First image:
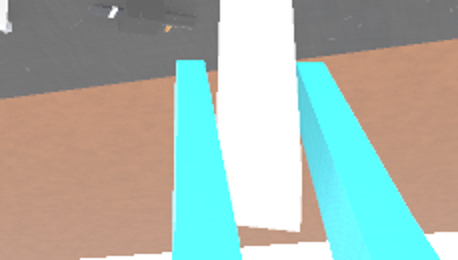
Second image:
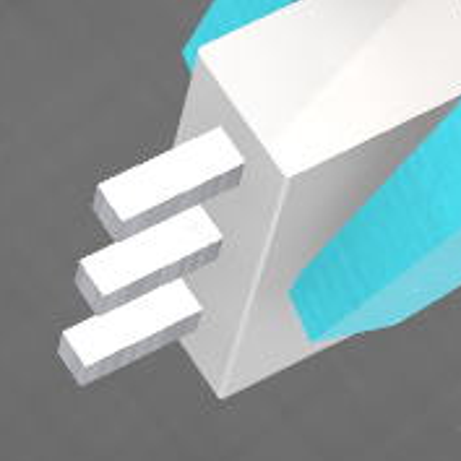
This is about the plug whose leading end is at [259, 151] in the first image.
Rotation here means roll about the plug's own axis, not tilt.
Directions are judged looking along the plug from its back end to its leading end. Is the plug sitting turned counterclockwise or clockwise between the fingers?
Clockwise
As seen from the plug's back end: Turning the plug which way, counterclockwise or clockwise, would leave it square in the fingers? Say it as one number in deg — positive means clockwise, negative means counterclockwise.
-8
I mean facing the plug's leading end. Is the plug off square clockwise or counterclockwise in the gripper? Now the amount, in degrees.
8 degrees counterclockwise
